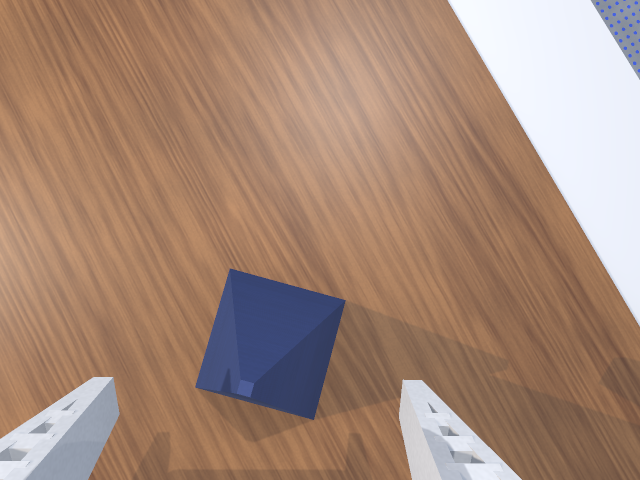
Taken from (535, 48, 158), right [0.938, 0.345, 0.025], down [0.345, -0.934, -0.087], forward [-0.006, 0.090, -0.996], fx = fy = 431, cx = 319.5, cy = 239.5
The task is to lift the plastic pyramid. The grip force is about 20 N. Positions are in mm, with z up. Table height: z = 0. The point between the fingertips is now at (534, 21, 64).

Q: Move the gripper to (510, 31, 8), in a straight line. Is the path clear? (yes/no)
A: no

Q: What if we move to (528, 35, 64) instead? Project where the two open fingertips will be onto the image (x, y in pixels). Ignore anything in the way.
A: (118, 322) and (399, 326)

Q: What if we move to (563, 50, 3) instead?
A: (300, 297) and (467, 299)

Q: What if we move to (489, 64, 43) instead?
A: (59, 161) and (283, 166)

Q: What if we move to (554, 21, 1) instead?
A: (248, 367) and (415, 368)

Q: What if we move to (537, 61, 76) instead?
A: (186, 212) and (498, 218)

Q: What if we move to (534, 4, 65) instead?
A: (82, 475) and (376, 476)

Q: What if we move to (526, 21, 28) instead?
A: (147, 353) and (351, 355)
